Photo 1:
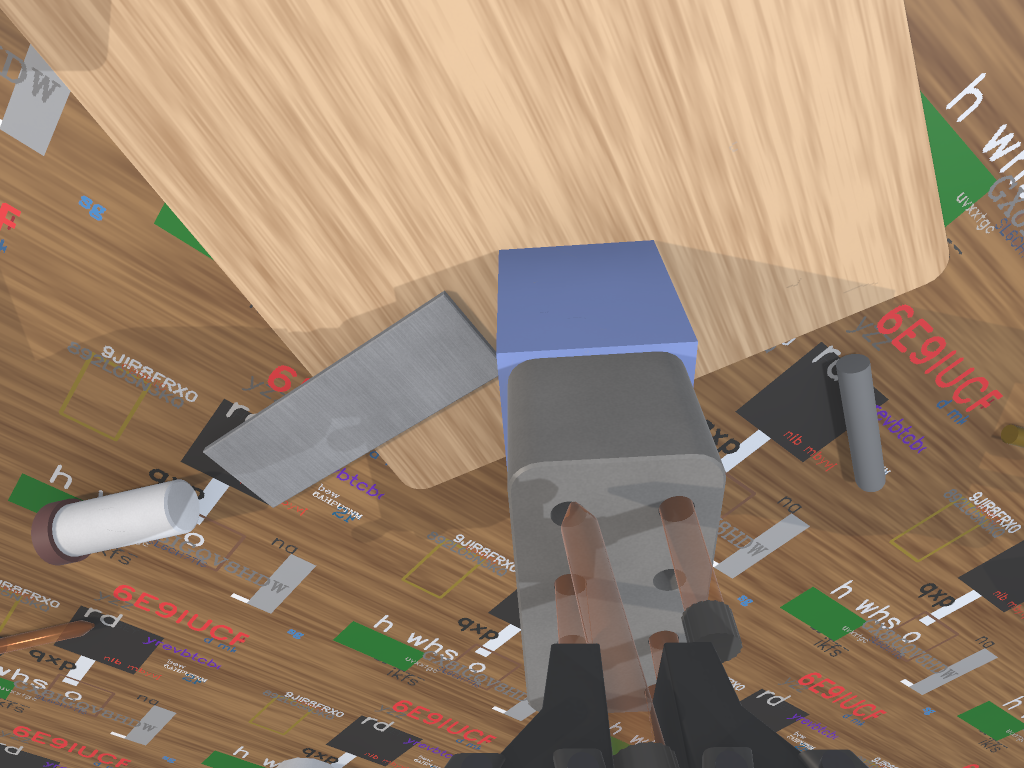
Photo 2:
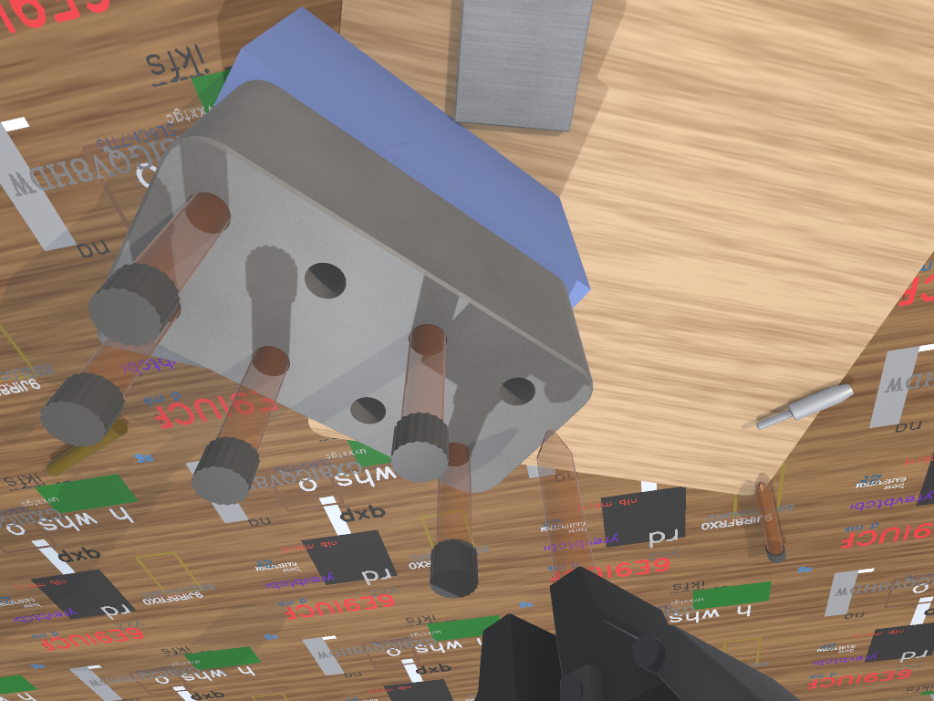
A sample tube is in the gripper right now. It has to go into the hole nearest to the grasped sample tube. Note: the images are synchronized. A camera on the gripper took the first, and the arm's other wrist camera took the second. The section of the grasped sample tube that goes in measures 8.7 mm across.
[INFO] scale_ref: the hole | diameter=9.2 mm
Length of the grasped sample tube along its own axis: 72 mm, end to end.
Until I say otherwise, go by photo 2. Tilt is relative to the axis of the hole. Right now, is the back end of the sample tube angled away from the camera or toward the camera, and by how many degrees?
Away from the camera, 8 degrees
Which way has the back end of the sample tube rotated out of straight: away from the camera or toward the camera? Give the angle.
Away from the camera, 8°
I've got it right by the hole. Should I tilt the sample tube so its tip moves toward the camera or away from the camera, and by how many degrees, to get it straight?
Tip away from the camera, 8°
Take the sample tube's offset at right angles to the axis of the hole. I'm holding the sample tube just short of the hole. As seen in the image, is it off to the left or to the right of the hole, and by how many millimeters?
To the right, 7 mm
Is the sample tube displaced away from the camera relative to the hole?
Yes
